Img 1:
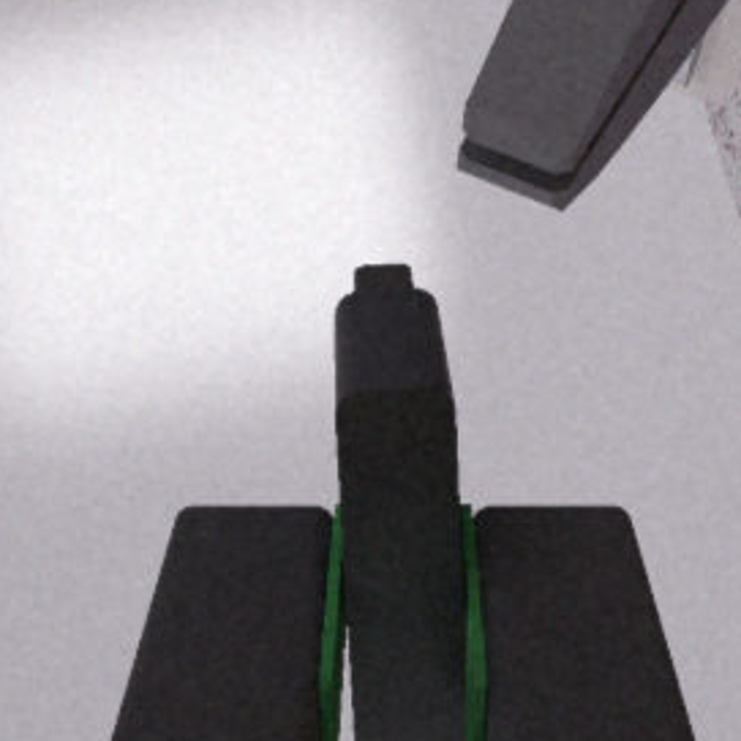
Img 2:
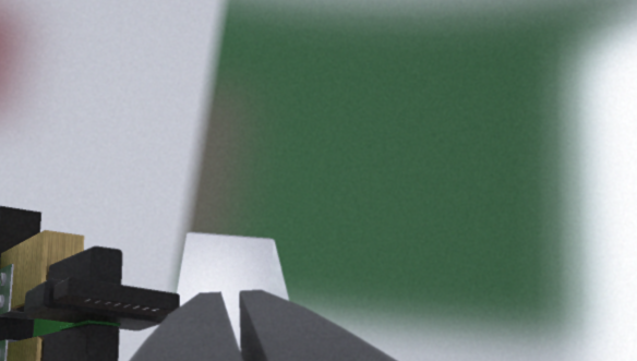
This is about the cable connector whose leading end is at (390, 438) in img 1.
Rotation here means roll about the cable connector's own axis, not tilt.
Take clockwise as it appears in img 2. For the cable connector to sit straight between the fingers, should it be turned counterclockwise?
yes
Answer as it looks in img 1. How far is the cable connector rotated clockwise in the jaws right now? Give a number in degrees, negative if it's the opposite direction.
-3
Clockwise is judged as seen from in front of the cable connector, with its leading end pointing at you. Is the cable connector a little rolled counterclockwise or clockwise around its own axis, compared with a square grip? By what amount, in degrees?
3° clockwise
